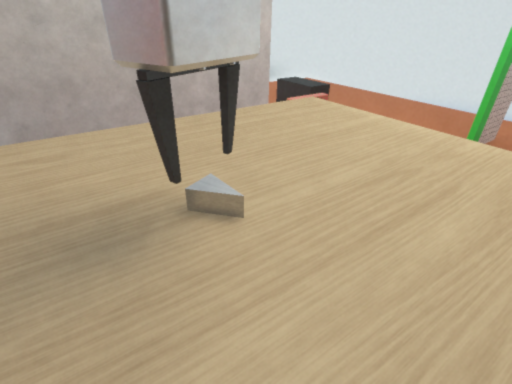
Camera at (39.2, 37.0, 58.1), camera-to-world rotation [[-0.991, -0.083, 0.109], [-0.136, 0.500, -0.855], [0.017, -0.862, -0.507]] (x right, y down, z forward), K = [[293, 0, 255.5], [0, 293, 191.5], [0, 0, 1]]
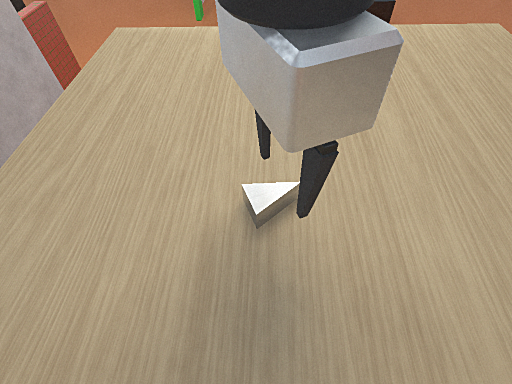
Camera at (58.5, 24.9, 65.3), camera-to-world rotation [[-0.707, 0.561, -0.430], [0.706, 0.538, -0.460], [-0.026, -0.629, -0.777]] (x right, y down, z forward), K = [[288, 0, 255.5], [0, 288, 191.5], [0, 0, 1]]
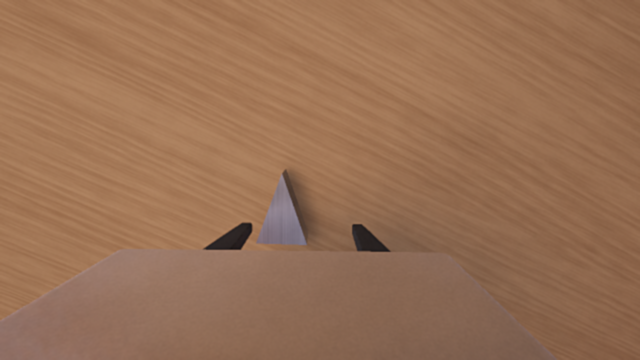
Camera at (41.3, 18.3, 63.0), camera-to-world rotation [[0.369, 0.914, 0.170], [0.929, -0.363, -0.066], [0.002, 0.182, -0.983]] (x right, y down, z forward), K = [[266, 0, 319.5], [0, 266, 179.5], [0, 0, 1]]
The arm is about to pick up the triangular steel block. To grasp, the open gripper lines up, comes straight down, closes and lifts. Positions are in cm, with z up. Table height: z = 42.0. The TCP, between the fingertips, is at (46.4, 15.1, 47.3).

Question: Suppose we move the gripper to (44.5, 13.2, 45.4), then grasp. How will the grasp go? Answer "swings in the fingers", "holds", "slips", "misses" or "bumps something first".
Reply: misses

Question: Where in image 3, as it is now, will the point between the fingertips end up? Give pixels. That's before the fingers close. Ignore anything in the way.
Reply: (267, 202)

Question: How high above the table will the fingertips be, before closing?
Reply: 3.4 cm
